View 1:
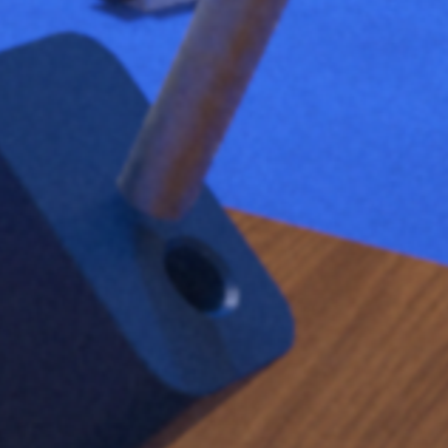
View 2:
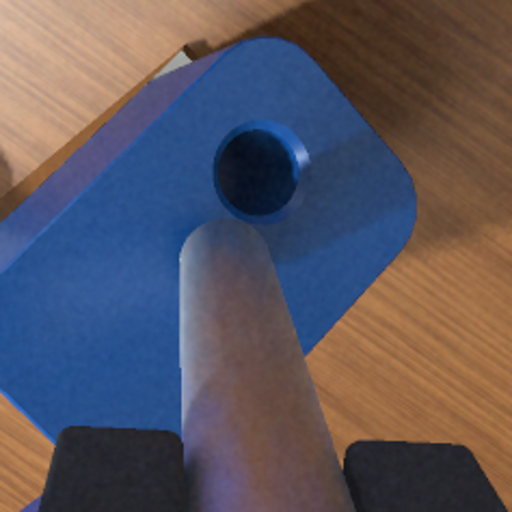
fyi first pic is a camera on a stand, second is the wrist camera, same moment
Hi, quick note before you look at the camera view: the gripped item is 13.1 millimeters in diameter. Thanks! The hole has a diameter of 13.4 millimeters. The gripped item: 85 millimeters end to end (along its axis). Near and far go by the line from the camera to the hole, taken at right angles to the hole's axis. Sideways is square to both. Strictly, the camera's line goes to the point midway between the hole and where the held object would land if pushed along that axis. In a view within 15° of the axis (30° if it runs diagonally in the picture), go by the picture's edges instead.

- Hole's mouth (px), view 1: [200, 275]
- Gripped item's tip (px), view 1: [153, 196]
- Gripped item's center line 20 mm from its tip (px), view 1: [199, 98]
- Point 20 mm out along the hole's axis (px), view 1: [275, 212]
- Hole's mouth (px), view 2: [262, 172]
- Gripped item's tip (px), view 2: [224, 262]
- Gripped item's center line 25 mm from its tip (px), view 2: [236, 328]
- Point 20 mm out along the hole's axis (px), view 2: [322, 169]
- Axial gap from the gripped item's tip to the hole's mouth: 4.4 mm
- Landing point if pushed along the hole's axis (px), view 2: [214, 259]
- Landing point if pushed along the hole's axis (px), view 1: [137, 210]

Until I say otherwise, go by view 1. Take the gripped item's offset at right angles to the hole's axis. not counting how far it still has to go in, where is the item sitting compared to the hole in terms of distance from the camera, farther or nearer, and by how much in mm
nearer, 1.5 mm

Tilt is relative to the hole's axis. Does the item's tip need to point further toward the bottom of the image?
No

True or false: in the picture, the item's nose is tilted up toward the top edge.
False

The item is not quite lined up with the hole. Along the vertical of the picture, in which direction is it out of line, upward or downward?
Upward
